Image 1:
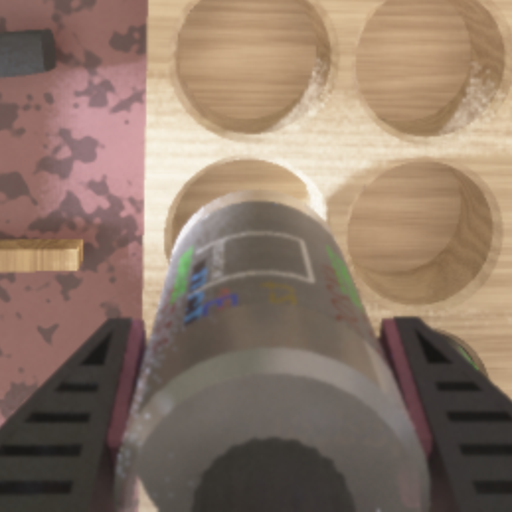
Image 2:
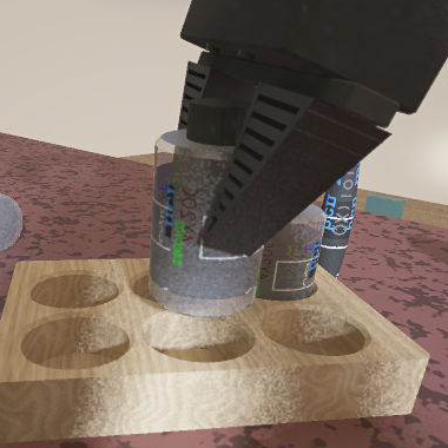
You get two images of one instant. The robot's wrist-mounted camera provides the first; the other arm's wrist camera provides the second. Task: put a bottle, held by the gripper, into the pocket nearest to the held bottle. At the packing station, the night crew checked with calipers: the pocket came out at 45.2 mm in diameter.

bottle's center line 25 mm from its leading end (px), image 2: (207, 237)
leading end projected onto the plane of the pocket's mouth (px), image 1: (250, 236)
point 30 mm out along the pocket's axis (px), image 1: (260, 297)
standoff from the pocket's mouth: 18.1 mm
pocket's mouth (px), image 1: (248, 236)
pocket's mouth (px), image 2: (198, 332)
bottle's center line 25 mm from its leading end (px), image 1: (260, 334)
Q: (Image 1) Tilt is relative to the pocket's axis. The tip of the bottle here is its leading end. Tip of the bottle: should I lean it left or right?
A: Left.
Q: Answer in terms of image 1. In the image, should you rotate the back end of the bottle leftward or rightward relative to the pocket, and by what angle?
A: Rightward, 4°
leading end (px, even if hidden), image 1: (256, 269)
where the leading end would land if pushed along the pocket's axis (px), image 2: (197, 331)
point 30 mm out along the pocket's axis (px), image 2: (203, 267)
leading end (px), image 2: (201, 293)
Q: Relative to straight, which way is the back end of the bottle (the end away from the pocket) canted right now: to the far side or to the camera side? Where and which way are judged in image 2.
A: Camera side
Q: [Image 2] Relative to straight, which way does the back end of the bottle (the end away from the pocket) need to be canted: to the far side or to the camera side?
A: Far side
